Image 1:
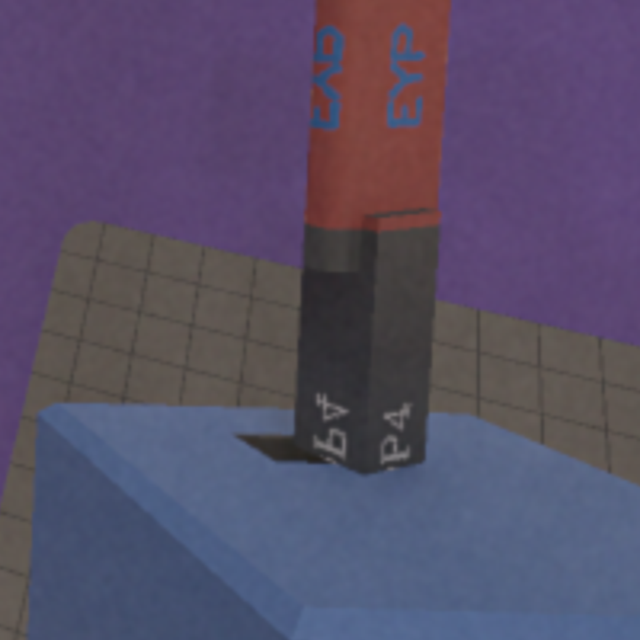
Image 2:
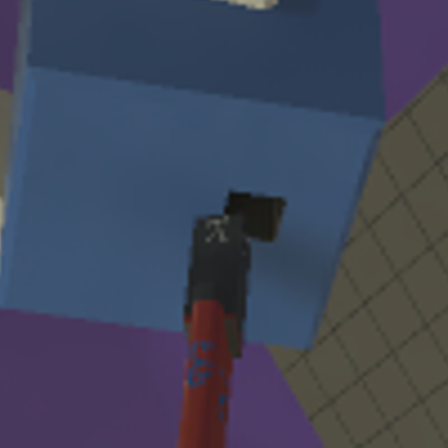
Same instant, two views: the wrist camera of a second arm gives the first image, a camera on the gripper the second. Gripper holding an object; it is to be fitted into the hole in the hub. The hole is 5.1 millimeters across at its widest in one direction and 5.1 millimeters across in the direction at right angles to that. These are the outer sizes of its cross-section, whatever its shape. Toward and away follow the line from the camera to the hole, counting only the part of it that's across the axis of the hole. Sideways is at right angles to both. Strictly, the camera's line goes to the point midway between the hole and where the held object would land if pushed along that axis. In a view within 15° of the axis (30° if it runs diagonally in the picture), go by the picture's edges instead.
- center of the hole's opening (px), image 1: (297,448)
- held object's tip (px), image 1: (357,455)
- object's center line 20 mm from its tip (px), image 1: (378,94)
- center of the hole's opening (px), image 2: (252,217)
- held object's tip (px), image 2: (223,233)
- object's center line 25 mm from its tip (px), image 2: (203,432)
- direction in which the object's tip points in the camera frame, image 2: [0.08, -0.81, 0.59]
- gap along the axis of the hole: 0.4 mm
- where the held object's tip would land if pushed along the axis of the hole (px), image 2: (223,230)
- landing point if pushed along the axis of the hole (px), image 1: (357,462)

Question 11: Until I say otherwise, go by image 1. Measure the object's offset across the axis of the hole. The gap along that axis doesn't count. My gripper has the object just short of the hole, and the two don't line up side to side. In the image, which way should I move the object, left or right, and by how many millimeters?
Left, 2.9 mm

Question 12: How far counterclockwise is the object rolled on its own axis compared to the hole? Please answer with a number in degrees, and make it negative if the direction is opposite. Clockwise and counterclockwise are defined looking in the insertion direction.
20

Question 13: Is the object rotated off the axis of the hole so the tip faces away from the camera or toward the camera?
away

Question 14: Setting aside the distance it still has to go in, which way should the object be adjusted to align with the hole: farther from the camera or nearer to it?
Farther
